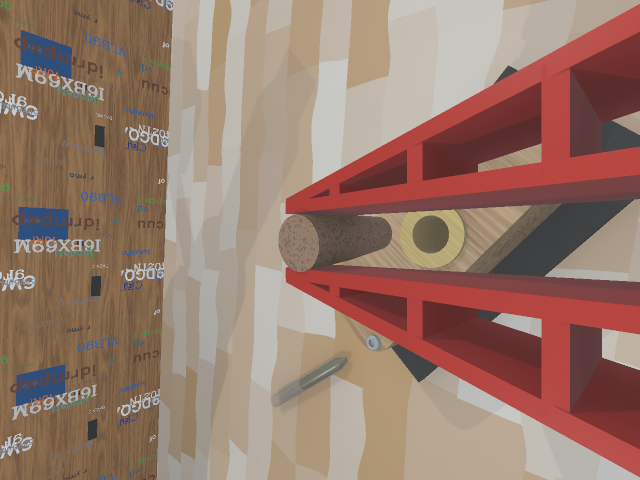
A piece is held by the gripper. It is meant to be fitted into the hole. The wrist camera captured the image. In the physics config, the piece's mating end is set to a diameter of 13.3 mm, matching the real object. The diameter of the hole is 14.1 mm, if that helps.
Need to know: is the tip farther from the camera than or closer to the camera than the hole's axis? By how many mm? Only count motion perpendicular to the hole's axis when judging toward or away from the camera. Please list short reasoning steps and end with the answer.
Tip at (377, 233), hole at (430, 234)
Gap along the axis ≈ 26.8 mm
Pushed straight in, it lands at (415, 234)
Its miss has a component of 14.6 px farther from the camera
Scale that way ≈ 2.53 px/mm
Offset = 14.6 / 2.53 = 5.8 mm
Answer: farther, 5.8 mm
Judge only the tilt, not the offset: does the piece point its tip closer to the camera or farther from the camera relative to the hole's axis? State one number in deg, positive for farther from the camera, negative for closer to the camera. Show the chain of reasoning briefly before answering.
Tip at (377, 233)
30 mm back along its center line: (314, 241)
If it were straight, that would be at (314, 231)
The difference has a component of 0.1 px farther from the camera
At about 2.88 px/mm, that's 0.1 / 2.88 = 0.0 mm
Its rear end leans asin(0.0 / 30) = 0° that way
Answer: 0
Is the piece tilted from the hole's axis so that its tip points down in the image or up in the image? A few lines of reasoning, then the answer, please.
Tip at (377, 233)
30 mm back along its center line: (314, 241)
If it were straight, that would be at (314, 231)
The difference has a component of 10.0 px down in the image
At about 3.9 px/mm, that's 10.0 / 3.9 = 2.6 mm
Its rear end leans asin(2.6 / 30) = 5° that way, so its tip points up in the image
Answer: up
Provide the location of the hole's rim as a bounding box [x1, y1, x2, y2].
[412, 215, 448, 253]
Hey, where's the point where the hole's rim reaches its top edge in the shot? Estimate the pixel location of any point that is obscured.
(430, 215)
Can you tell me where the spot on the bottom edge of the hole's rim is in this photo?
(429, 253)
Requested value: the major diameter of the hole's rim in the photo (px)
38 px
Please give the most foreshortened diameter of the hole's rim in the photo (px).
36 px
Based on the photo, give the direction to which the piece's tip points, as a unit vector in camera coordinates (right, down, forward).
[0.66, -0.09, 0.74]
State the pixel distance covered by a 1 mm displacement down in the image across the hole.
2.7
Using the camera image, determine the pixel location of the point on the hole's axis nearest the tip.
(393, 233)
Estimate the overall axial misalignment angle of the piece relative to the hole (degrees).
5°
